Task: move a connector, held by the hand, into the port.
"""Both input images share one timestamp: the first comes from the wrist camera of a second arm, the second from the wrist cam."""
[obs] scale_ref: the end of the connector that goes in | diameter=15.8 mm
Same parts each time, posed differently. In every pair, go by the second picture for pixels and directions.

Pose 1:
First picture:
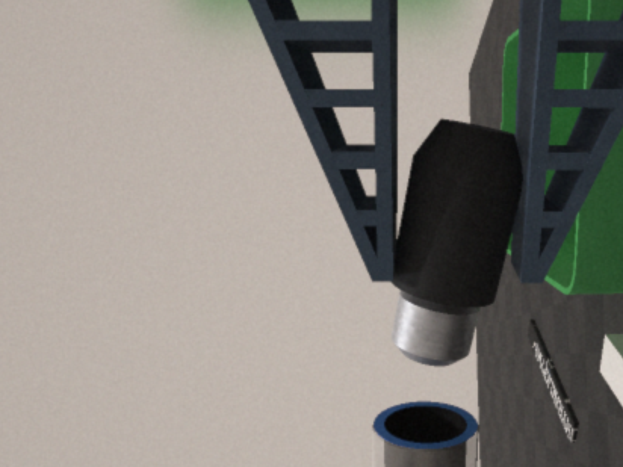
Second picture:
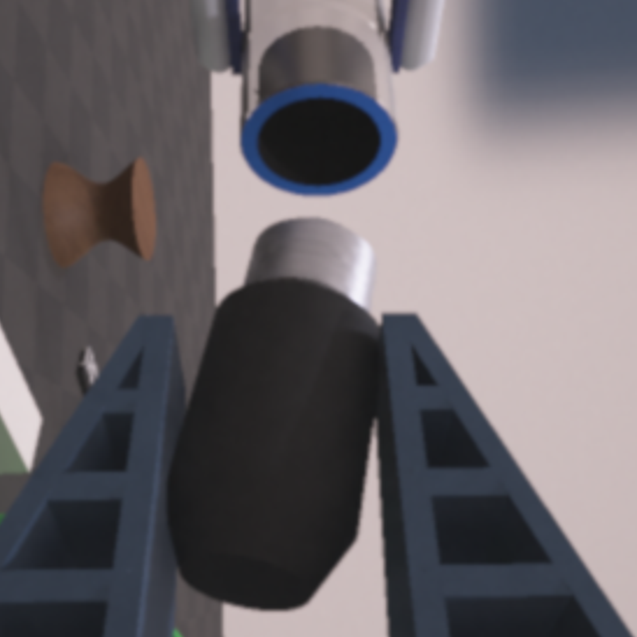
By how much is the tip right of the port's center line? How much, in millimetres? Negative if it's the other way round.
-1

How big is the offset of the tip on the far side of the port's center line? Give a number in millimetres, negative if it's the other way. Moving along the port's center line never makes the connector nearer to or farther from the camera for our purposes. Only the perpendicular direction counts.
7
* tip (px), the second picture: (317, 246)
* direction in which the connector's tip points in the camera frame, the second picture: [0.18, -0.74, 0.65]

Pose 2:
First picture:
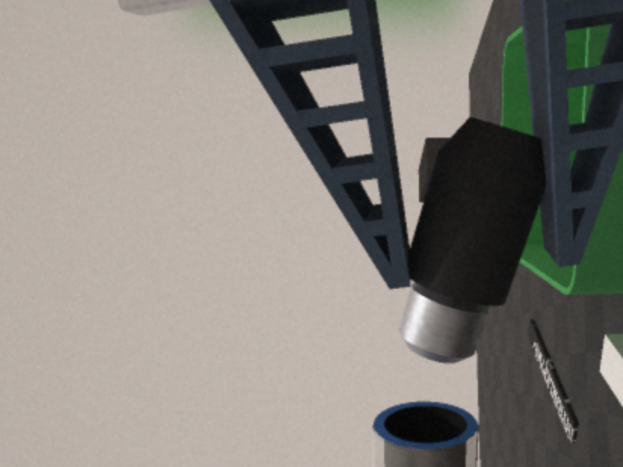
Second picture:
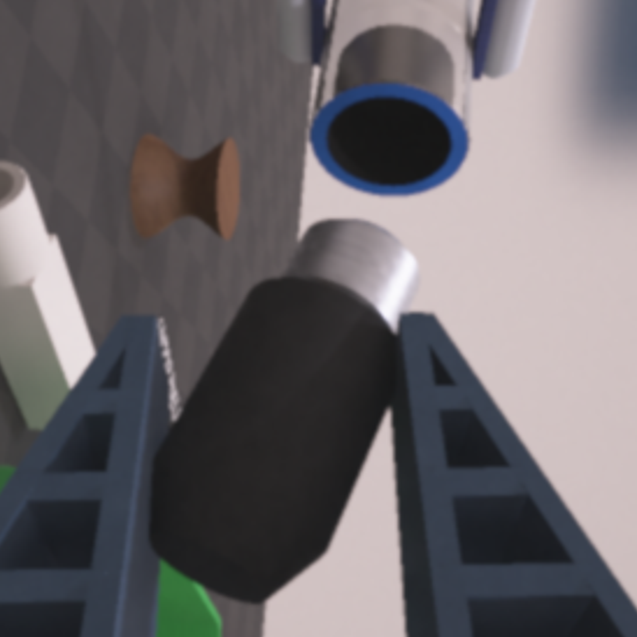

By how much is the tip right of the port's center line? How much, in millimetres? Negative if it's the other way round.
-1

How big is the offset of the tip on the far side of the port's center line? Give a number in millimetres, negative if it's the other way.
6
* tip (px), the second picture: (366, 249)
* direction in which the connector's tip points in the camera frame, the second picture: [0.40, -0.72, 0.57]

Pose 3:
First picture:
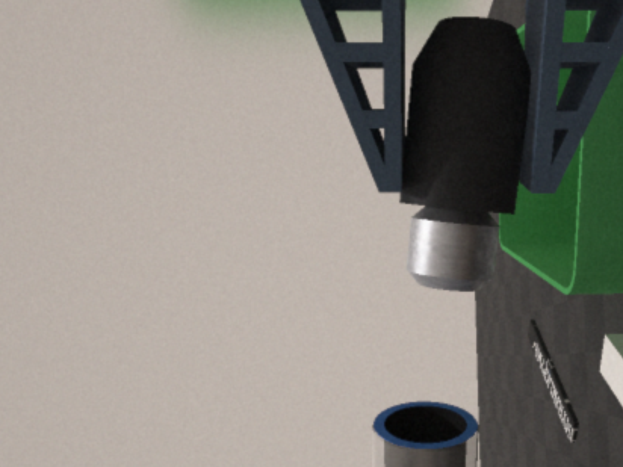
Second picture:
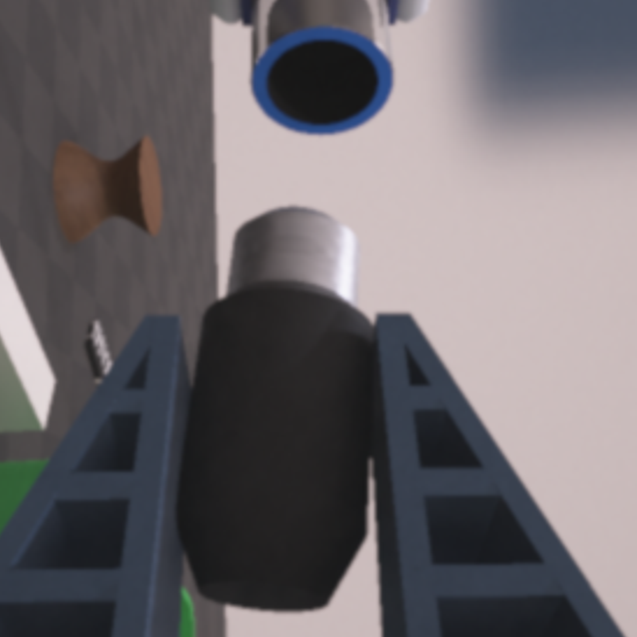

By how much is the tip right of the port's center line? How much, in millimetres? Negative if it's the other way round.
-4

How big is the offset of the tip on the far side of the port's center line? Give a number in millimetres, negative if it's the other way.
0
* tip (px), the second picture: (298, 231)
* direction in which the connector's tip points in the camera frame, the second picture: [0.08, -0.84, 0.53]

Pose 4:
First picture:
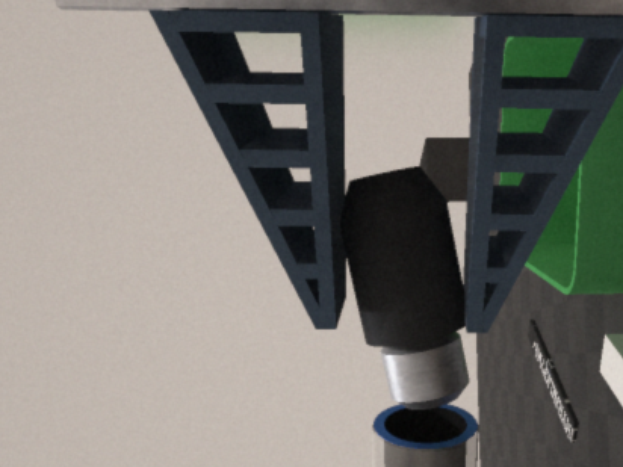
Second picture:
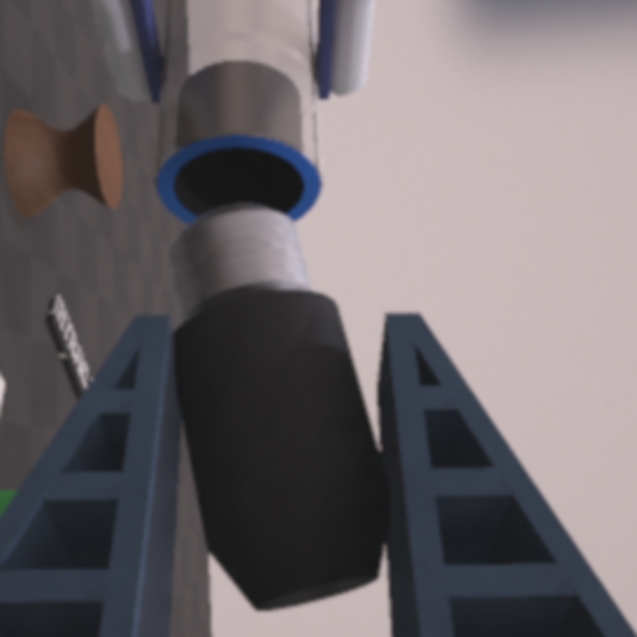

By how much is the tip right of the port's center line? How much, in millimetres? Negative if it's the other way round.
-1

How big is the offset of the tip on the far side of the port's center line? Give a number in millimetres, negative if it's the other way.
2
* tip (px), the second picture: (229, 227)
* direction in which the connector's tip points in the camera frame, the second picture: [-0.23, -0.87, 0.44]

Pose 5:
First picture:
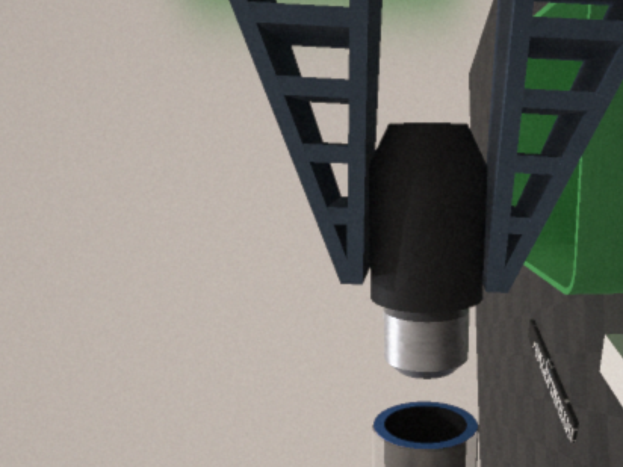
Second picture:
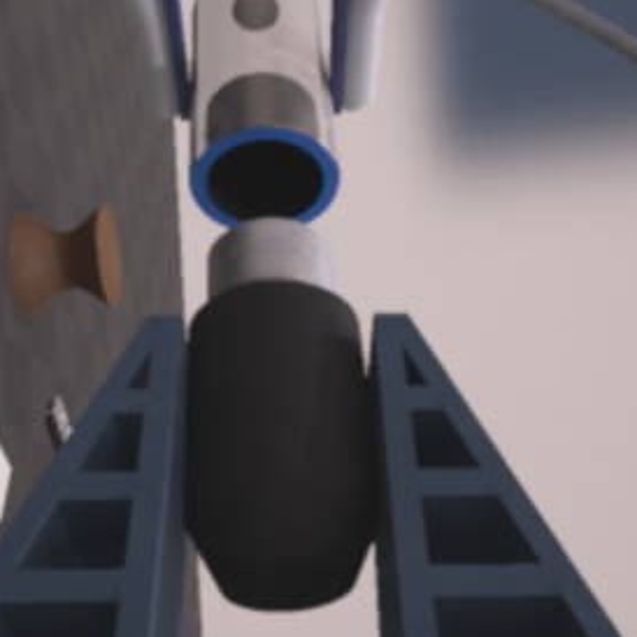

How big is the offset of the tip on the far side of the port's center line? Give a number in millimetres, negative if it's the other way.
0
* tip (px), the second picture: (268, 247)
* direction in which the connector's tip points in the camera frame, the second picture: [-0.06, -0.74, 0.67]

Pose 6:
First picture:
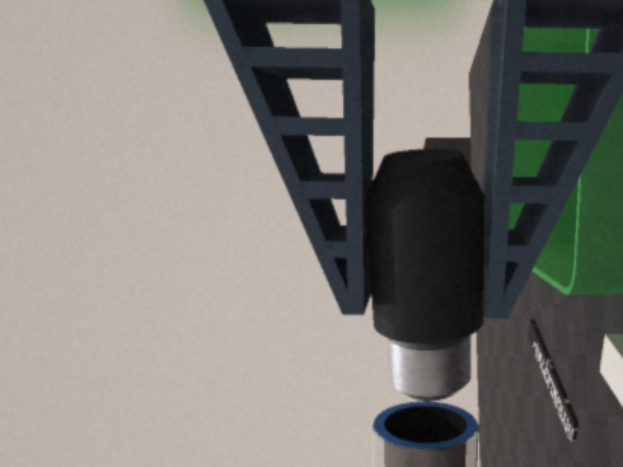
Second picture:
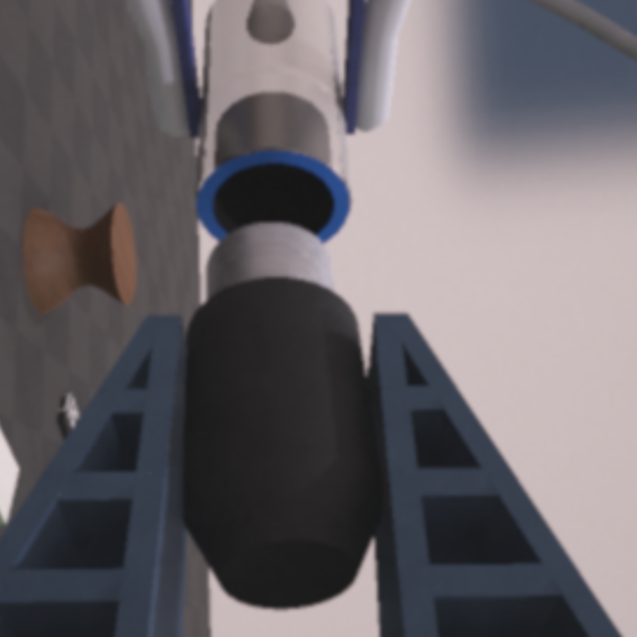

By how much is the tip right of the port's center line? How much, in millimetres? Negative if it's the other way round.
-1

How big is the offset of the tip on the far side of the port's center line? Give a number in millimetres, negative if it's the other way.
2
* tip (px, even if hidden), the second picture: (267, 256)
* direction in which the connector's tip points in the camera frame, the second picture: [-0.07, -0.68, 0.73]
